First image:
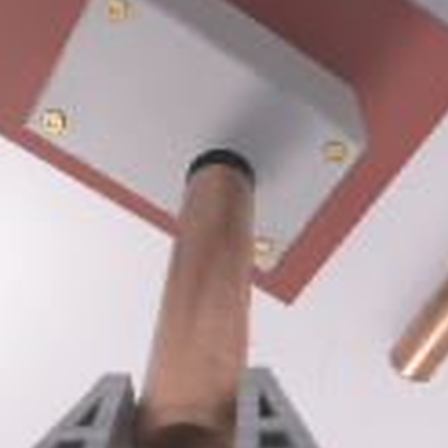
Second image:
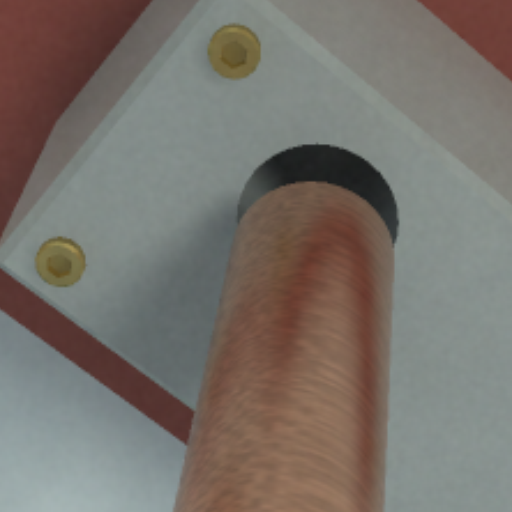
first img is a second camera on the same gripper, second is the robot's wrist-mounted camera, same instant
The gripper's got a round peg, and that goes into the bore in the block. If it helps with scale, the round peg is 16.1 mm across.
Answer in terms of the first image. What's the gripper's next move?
It's lined up and straight, so guide it straight in.
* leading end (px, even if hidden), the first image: [219, 194]
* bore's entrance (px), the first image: [221, 182]
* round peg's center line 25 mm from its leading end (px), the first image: [213, 245]
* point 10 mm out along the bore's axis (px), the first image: [218, 200]
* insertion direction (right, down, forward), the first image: [0.05, -0.55, 0.84]
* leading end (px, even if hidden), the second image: [313, 251]
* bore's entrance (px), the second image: [317, 221]
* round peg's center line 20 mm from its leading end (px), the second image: [302, 339]
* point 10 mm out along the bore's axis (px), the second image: [312, 261]
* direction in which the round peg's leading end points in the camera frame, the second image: [0.05, -0.55, 0.84]
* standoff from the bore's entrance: 7.3 mm
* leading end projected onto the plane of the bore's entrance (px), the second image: [317, 222]
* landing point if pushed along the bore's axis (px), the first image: [221, 182]
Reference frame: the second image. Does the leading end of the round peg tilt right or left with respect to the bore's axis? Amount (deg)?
0°
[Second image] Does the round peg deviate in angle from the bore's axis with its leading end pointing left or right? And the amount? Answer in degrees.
0°
